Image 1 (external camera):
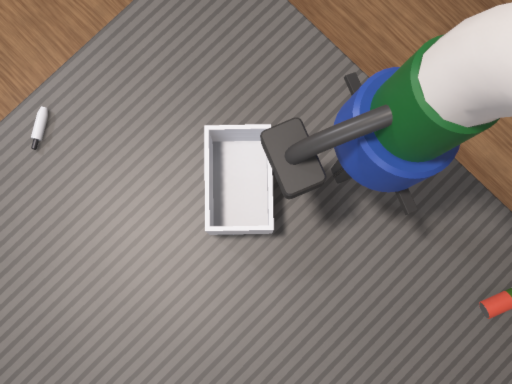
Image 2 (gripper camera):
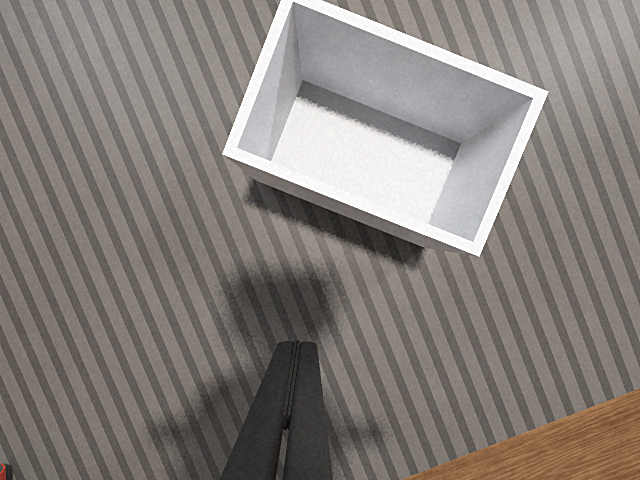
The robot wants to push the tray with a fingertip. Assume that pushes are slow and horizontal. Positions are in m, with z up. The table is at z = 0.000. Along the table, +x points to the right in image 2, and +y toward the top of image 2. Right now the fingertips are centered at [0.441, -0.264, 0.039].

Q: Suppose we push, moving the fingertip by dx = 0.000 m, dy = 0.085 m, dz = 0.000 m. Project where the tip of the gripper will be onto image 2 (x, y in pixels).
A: [297, 144]

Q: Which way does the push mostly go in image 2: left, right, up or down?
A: up

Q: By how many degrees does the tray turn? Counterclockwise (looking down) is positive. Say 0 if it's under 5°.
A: -19
